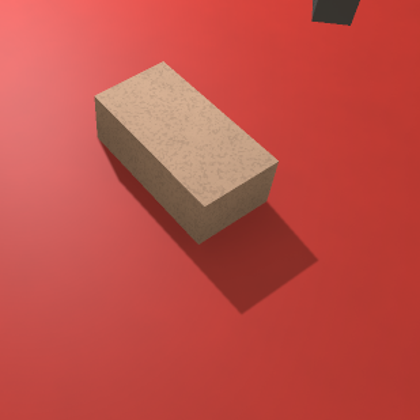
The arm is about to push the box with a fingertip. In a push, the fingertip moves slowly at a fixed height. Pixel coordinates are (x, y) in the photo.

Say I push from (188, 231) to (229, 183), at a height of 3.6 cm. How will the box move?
It slides, and turns counterclockwise by about 20° (seen from above).
